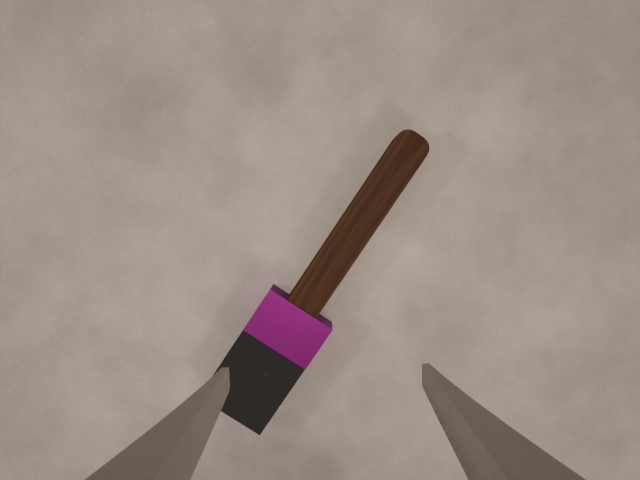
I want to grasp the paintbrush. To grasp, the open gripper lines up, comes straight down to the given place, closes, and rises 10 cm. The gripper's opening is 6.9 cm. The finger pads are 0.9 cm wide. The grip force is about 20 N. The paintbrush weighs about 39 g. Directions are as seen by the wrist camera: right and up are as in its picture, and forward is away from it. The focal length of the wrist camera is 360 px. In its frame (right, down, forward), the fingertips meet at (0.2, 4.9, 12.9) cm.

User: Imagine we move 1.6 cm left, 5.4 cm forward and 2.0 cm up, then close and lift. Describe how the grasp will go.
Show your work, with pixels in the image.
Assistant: Open fingertips: (224, 298) and (360, 295)
Their height above the table: 1.6 cm
Way in: clear.
Between the pads: nothing. They close 0.3 cm short of it.
Answer: The fingers miss it, and close on air.

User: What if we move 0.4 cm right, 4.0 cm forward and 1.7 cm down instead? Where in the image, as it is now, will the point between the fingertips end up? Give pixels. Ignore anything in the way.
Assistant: (332, 379)

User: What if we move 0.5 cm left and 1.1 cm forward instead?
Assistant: (311, 365)

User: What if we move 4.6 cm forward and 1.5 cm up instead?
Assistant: (324, 308)

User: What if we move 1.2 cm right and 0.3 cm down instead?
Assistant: (358, 383)

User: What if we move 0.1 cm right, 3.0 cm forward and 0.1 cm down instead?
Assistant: (326, 351)

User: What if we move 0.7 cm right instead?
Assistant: (345, 375)

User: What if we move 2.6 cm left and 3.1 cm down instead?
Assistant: (252, 461)
